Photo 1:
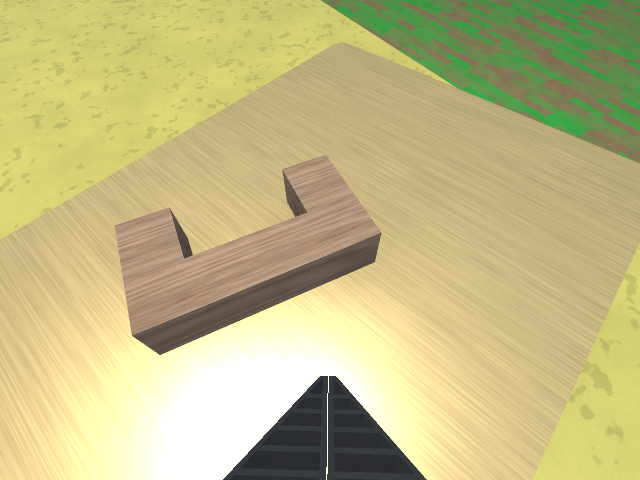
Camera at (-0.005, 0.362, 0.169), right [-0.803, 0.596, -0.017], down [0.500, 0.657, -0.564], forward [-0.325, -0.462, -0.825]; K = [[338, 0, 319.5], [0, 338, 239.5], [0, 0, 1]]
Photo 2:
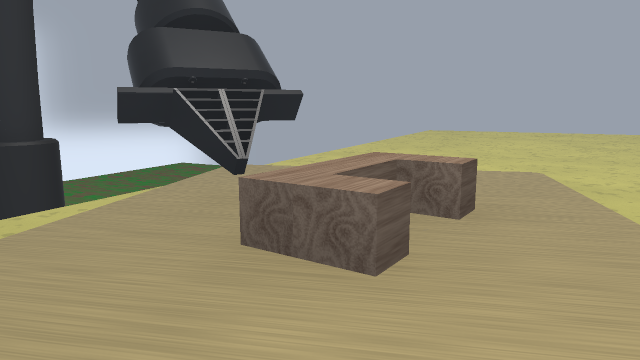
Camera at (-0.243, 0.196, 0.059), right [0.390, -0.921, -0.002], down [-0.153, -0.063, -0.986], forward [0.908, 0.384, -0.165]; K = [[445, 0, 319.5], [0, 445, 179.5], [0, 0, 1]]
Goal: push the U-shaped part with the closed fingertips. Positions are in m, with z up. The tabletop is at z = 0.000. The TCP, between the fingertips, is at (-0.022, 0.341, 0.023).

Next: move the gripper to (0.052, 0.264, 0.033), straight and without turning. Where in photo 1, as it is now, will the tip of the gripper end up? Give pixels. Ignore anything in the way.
(70, 340)

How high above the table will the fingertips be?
0.033 m

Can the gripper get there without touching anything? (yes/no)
yes
